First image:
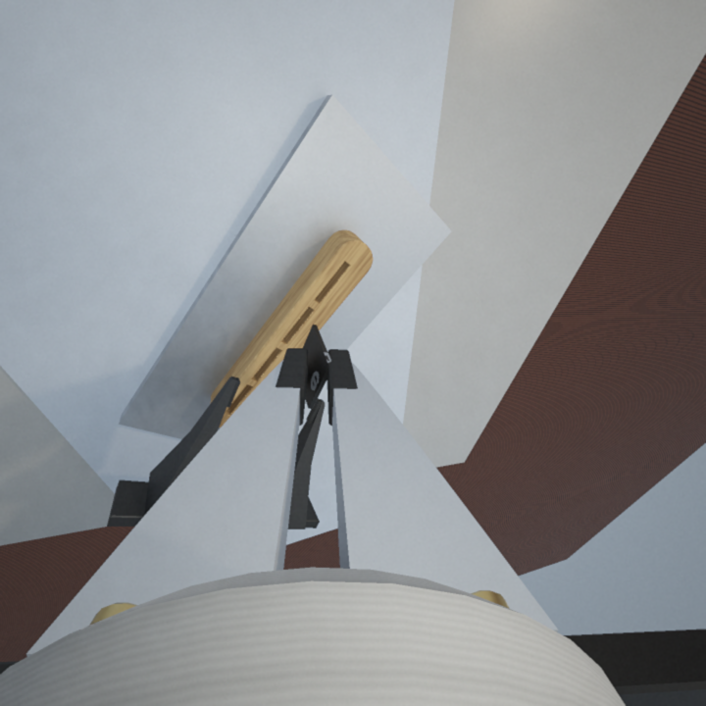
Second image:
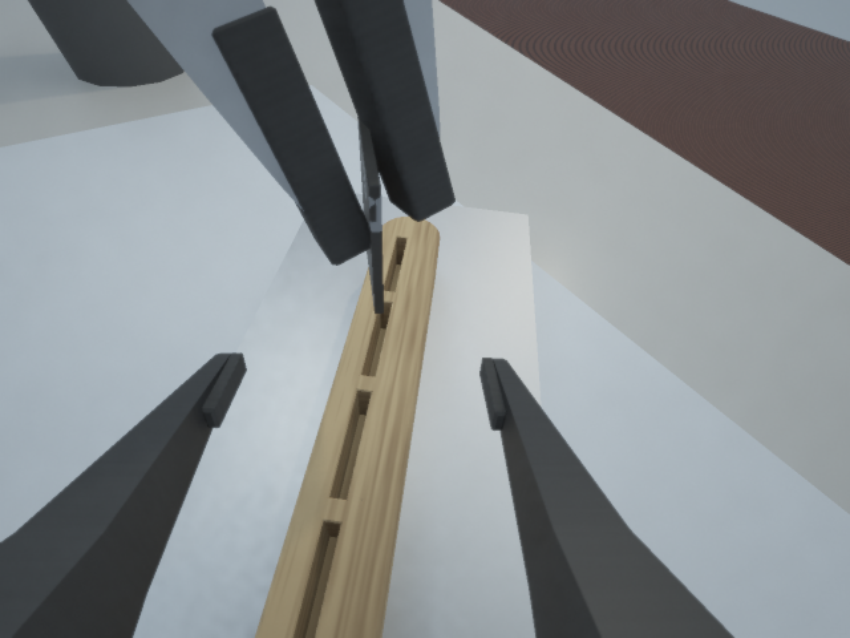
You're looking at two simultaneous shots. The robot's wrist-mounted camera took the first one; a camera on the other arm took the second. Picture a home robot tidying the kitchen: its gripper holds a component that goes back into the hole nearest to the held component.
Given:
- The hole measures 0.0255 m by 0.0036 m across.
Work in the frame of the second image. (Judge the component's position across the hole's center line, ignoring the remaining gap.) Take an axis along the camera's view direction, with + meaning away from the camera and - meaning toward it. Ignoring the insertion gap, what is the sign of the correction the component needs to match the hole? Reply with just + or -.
-
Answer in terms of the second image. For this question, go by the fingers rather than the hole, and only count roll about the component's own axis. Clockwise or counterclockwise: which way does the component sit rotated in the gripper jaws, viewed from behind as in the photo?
Clockwise
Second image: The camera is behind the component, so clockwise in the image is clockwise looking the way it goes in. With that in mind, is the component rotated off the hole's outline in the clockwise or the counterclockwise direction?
It's rotated off in the counterclockwise direction.
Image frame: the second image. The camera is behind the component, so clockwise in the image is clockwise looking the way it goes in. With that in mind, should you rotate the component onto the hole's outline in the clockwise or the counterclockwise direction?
Rotate it in the clockwise direction.
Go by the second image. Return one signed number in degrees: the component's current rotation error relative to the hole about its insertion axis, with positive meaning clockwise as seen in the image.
-16.8
